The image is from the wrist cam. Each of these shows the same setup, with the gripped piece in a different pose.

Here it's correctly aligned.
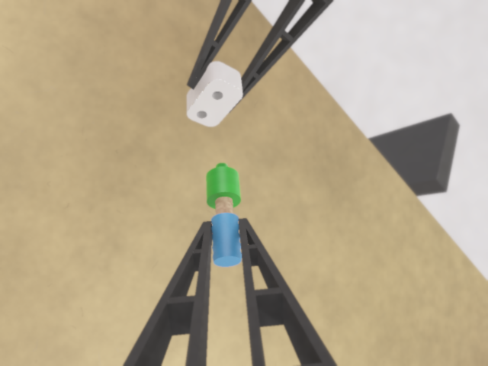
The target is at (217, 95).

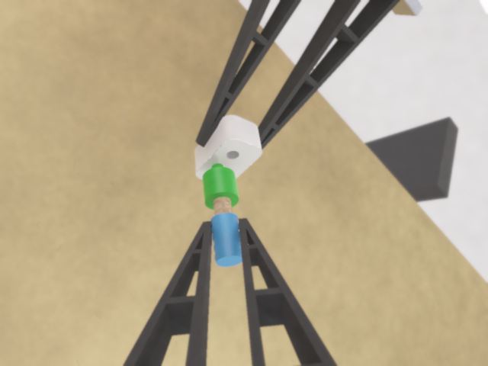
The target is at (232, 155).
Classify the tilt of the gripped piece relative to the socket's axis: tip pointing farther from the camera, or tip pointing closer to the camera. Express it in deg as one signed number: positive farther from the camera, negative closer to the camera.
0
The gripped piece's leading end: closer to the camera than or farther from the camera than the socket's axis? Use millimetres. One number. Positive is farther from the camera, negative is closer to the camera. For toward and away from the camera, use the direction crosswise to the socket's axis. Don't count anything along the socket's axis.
4.3
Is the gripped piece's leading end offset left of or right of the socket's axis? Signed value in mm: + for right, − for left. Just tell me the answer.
-8.2
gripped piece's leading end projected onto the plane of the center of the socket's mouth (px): (217, 161)

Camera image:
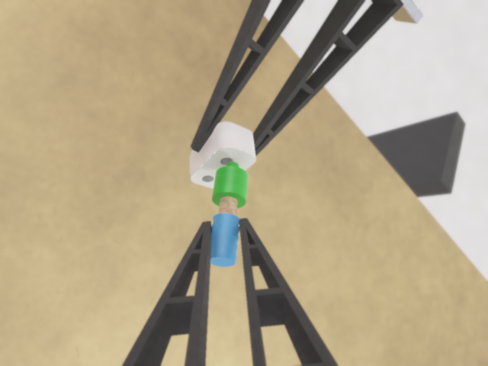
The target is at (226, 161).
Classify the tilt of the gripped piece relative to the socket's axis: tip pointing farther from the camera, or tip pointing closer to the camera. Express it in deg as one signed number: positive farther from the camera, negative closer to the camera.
0
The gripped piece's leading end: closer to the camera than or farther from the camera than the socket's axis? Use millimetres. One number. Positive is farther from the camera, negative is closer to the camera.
0.2
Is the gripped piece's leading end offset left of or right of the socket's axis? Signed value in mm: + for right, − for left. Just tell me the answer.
3.1
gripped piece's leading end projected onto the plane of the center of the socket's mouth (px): (232, 161)

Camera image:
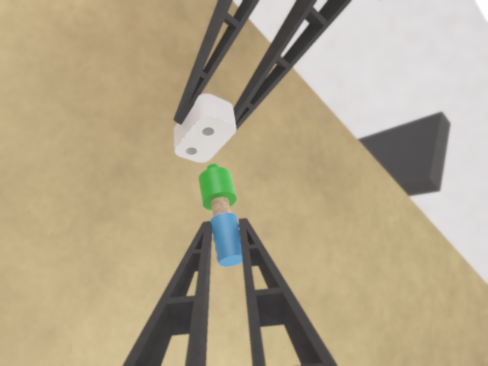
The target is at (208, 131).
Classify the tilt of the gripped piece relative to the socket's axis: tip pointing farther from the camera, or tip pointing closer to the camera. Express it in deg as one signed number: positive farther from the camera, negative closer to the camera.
0
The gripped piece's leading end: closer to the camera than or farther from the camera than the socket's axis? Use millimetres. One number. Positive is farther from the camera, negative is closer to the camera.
3.2
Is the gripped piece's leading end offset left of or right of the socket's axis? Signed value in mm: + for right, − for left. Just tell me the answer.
0.6
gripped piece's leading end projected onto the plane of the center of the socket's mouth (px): (209, 135)

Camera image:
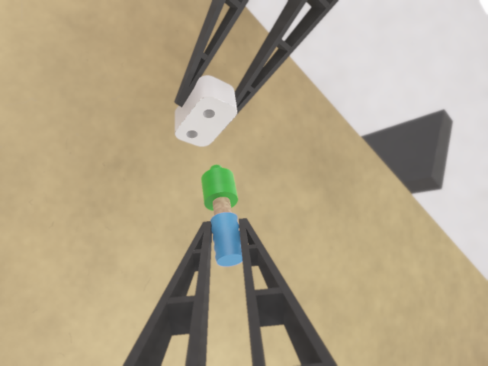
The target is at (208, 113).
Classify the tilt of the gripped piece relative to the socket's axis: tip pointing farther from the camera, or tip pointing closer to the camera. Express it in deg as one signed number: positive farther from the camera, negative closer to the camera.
2
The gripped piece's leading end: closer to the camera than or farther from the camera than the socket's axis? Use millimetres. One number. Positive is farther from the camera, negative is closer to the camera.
10.4
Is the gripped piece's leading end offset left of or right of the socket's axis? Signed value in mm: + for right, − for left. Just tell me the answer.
1.1
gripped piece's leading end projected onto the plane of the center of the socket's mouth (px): (212, 127)

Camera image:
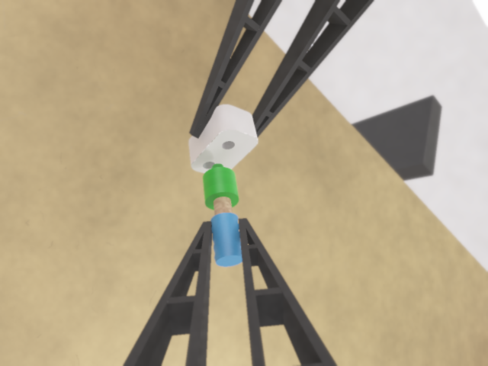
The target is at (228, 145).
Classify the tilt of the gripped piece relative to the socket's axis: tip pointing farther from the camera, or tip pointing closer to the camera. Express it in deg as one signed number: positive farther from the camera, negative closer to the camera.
3
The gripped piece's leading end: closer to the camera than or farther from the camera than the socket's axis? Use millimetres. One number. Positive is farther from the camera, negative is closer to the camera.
9.2
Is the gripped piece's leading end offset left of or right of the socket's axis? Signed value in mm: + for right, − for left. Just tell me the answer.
-7.0
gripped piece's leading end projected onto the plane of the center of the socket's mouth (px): (216, 158)

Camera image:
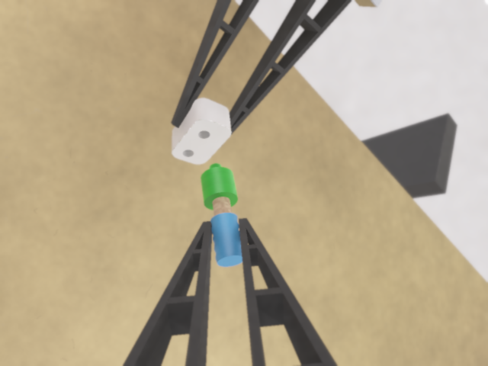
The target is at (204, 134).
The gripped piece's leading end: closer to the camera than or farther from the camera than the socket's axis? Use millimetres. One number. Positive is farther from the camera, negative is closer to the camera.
-2.6
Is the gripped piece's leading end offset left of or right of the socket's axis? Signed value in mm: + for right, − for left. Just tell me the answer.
4.7
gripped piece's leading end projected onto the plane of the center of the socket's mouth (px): (212, 131)

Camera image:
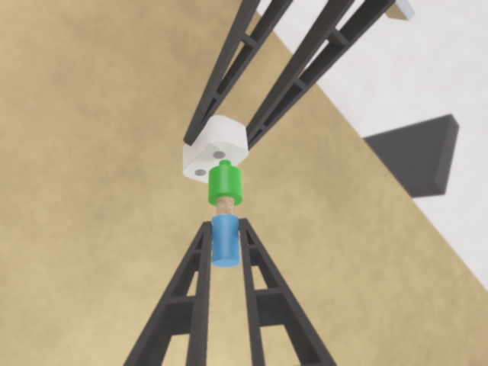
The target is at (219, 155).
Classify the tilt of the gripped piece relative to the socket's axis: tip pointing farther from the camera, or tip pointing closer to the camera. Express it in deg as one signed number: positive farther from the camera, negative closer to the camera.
-4
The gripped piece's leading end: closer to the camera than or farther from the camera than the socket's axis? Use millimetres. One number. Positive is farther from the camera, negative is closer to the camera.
-0.6
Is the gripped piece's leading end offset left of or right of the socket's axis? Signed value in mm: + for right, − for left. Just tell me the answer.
2.8
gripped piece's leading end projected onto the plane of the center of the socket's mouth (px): (224, 154)
